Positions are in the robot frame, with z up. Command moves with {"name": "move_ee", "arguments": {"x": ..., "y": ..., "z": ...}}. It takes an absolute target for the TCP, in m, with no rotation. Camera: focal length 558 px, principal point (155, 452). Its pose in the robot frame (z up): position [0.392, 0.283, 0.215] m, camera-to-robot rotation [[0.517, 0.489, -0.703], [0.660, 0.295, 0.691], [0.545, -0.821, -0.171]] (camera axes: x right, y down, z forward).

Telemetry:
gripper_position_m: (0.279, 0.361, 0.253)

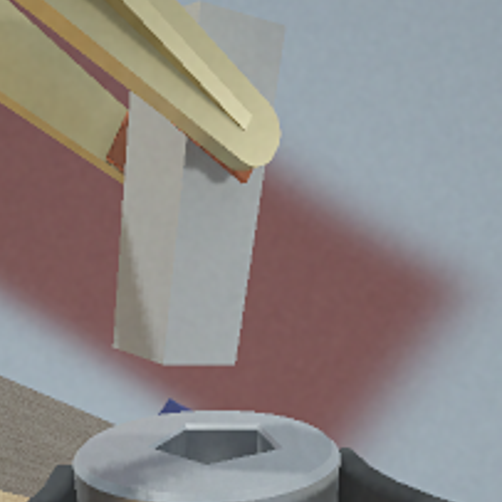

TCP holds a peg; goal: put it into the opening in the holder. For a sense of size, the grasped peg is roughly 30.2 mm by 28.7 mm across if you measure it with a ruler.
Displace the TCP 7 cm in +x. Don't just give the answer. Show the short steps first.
Now at (0.279, 0.361, 0.253)
Move by (0.070, 0.000, 0.000)
x: 0.279 + 0.070 = 0.349
y: 0.361 + 0.000 = 0.361
z: 0.253 + 0.000 = 0.253
Final answer: {"name": "move_ee", "arguments": {"x": 0.349, "y": 0.361, "z": 0.253}}
